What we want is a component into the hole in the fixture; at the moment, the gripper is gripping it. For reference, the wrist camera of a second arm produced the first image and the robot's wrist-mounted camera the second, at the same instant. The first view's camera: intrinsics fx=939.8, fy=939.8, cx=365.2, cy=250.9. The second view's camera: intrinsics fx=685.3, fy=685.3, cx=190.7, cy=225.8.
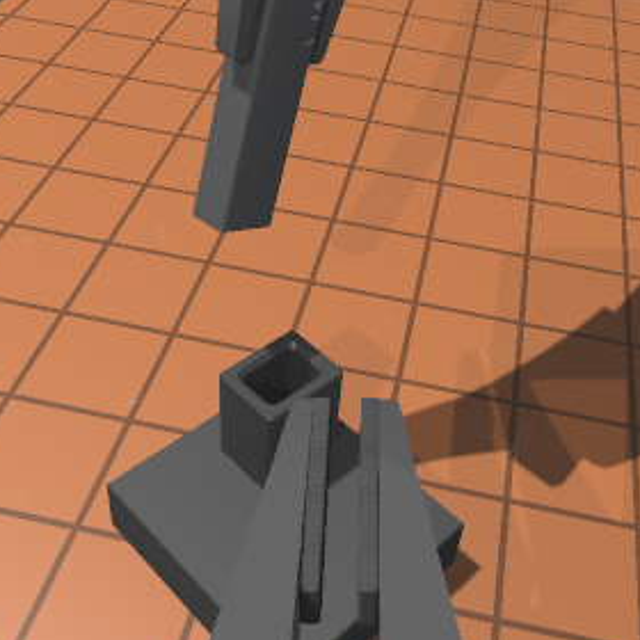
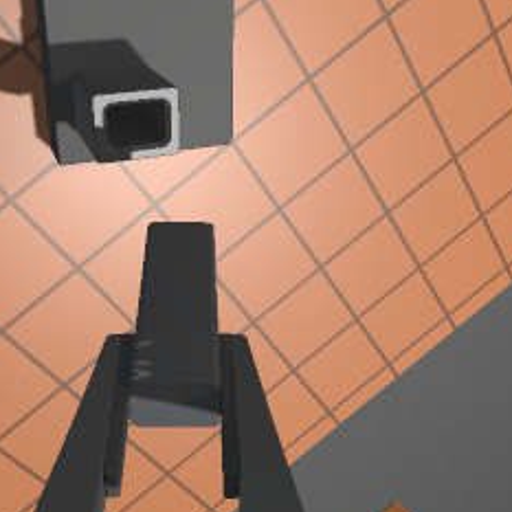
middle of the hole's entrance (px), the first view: x=282, y=372
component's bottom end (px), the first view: x=231, y=220
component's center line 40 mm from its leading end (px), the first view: x=269, y=49
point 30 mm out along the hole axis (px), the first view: x=286, y=279
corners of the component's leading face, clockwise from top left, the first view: x=189, y=213, x=241, y=208, x=272, y=226, x=221, y=233
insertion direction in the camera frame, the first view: [-0.09, 0.77, 0.64]
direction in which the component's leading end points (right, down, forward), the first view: [-0.25, 0.90, 0.35]
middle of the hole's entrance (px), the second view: x=137, y=125
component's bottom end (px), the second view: x=181, y=241
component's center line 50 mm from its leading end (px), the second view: x=175, y=392
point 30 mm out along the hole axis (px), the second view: x=171, y=160
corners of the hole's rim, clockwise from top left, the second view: x=106, y=107, x=166, y=101, x=167, y=142, x=109, y=150
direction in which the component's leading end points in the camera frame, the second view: [0.01, -0.51, 0.86]
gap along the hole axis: 35.2 mm
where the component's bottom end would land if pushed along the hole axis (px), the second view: x=141, y=189
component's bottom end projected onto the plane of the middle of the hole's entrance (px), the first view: x=231, y=330
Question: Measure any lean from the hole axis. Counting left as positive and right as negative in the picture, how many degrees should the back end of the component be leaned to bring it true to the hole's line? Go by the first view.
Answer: 11°
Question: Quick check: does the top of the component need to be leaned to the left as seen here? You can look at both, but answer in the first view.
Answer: Yes.
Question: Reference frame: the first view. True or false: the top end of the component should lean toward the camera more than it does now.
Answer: True
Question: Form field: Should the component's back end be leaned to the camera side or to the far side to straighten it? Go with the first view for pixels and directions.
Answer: The back end should be leaned 18° to the camera side.
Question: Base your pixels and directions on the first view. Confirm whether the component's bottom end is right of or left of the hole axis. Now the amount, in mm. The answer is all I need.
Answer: left, 12.6 mm
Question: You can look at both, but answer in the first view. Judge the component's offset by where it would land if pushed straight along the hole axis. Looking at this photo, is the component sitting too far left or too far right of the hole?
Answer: It's sitting too far left.
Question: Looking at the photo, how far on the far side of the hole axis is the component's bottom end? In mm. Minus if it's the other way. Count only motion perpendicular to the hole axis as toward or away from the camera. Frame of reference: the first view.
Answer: 14.1
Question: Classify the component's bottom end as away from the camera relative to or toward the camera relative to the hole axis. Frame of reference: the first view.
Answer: away
